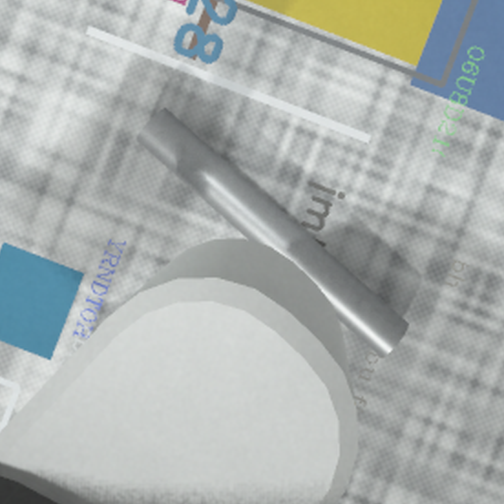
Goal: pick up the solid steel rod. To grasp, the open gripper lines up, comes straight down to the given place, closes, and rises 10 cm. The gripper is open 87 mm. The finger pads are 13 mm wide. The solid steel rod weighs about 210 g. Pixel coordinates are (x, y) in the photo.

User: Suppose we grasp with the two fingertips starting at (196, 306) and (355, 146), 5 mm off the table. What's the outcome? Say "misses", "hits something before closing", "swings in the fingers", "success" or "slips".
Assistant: success
